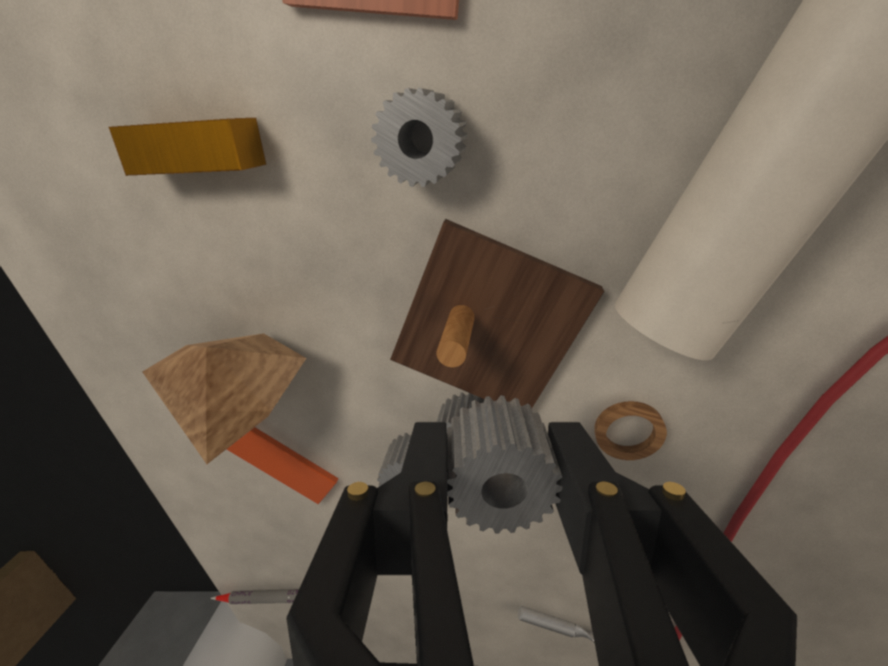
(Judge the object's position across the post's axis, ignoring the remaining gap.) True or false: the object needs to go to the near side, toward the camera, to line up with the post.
True
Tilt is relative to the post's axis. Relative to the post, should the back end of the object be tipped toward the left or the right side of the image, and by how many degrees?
Toward the left side, 8 degrees
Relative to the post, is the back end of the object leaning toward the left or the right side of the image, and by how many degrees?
Toward the right side, 8 degrees
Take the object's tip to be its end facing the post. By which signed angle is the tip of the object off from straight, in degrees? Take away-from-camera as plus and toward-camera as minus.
+3°
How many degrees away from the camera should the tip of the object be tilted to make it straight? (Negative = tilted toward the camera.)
-3°
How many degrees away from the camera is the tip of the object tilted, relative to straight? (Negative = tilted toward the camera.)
3°
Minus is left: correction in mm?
-19.7 mm
